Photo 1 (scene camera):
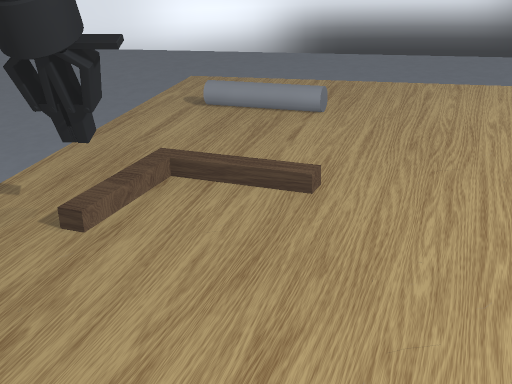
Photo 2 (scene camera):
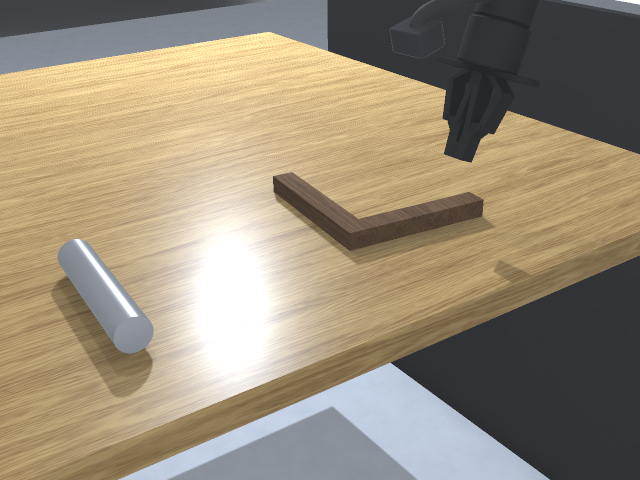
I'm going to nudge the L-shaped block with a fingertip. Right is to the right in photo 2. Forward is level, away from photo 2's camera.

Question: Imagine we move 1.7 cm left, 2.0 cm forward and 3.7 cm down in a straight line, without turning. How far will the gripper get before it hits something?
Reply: All the way
